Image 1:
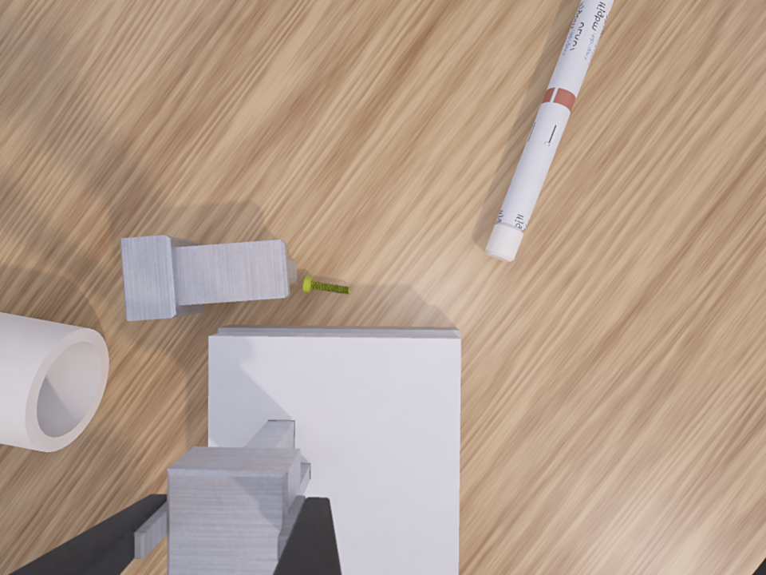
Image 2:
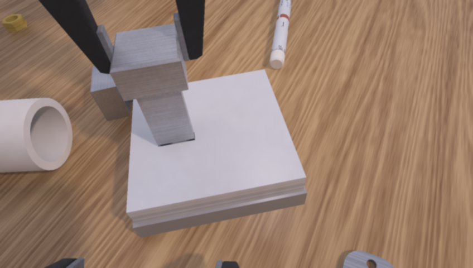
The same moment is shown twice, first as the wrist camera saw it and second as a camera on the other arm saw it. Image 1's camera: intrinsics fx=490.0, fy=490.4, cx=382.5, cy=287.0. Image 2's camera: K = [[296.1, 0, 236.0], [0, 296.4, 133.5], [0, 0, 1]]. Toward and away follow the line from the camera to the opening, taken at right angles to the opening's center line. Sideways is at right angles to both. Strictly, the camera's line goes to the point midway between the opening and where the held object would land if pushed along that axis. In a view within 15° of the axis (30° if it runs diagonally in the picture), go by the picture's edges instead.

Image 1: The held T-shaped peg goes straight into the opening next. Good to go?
Yes. It's lined up and straight, so guide it straight in.
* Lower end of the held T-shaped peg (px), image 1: [281, 449]
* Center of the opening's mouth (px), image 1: [281, 449]
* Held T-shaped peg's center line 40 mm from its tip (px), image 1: [240, 511]
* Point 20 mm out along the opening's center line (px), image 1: [263, 475]
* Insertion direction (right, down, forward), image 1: [0.02, -0.01, 1.00]
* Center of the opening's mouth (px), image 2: [175, 129]
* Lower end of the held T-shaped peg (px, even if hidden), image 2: [175, 129]
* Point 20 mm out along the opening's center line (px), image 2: [165, 101]
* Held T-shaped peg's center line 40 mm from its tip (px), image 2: [152, 64]
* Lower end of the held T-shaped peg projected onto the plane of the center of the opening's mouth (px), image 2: [175, 129]
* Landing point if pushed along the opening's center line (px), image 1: [281, 449]

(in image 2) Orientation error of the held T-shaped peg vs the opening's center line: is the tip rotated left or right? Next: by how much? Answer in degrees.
0°
